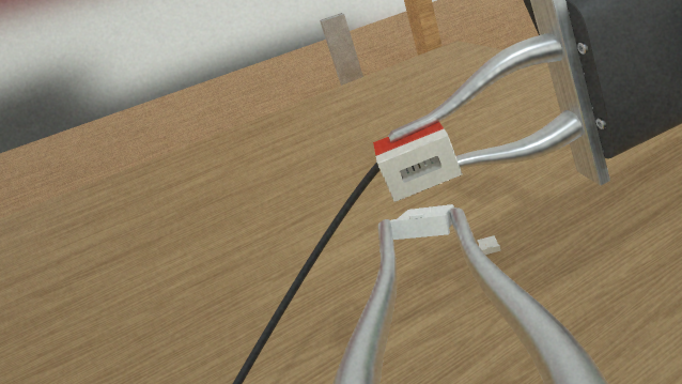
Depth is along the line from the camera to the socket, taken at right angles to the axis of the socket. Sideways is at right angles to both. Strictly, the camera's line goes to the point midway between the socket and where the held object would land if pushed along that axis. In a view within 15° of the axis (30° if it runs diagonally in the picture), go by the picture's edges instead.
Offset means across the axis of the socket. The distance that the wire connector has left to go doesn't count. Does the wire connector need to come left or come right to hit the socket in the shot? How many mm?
Right, 2 mm

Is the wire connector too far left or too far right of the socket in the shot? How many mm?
Left, 2 mm

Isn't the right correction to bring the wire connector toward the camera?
Yes

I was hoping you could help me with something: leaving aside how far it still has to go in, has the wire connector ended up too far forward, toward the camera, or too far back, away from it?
back

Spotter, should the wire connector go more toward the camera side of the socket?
Yes

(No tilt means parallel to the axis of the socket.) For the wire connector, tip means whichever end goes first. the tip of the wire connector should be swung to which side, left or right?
left

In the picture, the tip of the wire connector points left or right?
right

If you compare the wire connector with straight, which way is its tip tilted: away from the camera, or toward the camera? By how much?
Away from the camera, 22 degrees

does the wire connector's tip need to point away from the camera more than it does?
no

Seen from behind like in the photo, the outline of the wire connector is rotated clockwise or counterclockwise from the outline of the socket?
clockwise
